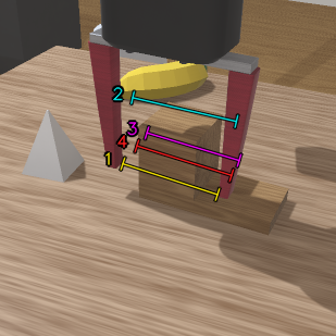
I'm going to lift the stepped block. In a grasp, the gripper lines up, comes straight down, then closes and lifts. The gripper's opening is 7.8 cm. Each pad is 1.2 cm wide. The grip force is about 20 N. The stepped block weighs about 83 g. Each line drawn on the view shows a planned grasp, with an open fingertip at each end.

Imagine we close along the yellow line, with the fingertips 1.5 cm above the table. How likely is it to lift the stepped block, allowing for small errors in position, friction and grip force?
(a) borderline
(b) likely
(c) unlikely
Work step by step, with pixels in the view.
Open fingertips: (122, 163) and (217, 194)
Way in: clear.
The fingers overlap it by 4.2 cm from their tips.
Width at the pads: 4.2 cm
Once gripped, the pads press on it head-on.
Weight: about 83 g
Center of mass: (192, 164), 1.5 cm horizontally from the middle of where it's gripped
The pads can hold that.
Answer: b
